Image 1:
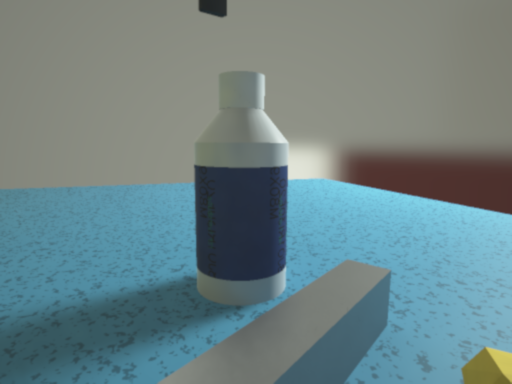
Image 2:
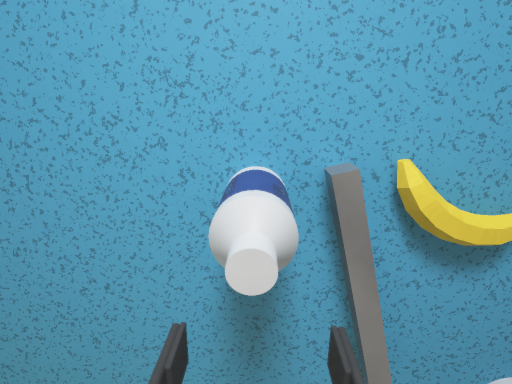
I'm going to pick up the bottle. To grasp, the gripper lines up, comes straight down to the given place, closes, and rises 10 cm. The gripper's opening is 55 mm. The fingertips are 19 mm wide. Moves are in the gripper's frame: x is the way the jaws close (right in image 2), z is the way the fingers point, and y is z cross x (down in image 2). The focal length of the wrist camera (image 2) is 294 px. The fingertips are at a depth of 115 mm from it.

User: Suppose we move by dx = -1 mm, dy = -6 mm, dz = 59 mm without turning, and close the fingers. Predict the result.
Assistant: It's held firmly, and lifts cleanly.
